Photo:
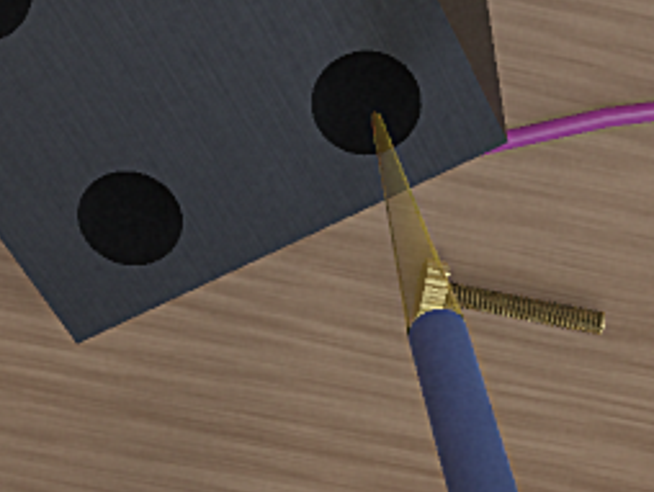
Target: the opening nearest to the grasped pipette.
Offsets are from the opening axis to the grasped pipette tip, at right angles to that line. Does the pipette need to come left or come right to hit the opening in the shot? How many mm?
Left, 1.1 mm
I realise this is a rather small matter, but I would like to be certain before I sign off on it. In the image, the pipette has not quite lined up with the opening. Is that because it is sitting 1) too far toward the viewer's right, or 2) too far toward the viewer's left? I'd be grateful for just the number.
1
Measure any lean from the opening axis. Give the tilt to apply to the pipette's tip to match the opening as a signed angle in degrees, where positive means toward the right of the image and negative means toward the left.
+6°
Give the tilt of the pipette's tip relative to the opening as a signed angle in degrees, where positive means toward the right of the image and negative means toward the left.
-6°
